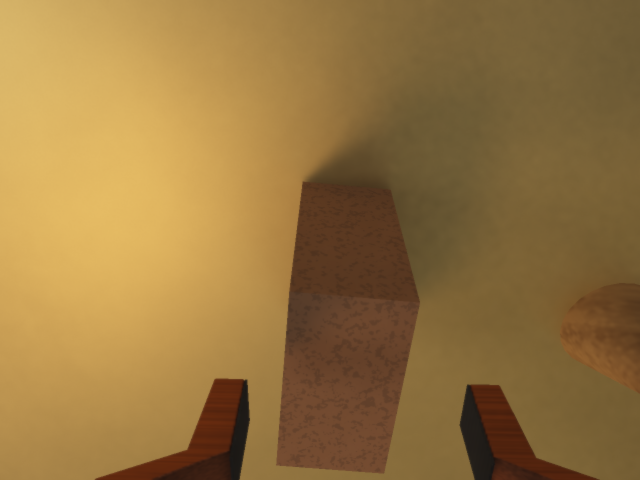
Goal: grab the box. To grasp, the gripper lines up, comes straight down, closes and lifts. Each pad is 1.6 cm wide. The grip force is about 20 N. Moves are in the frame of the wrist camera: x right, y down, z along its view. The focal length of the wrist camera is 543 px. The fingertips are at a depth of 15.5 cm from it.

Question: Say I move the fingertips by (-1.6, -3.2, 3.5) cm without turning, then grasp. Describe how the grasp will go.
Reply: A finger hits the box on the way in.

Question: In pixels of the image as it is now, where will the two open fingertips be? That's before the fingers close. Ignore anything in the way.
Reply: (215, 279) and (390, 283)

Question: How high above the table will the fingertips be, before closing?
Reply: 6.6 cm

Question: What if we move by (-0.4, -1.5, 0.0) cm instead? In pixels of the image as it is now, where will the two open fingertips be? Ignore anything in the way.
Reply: (234, 346) and (448, 350)

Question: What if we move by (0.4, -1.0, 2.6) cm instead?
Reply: (271, 347) and (455, 352)

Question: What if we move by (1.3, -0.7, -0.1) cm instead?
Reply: (294, 374) and (510, 379)

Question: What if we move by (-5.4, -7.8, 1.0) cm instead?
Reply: (76, 133) and (277, 137)

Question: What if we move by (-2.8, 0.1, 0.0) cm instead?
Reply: (149, 404) and (363, 409)

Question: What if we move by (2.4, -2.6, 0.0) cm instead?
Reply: (332, 309) and (546, 314)

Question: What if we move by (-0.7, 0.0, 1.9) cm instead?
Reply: (233, 382) and (424, 387)
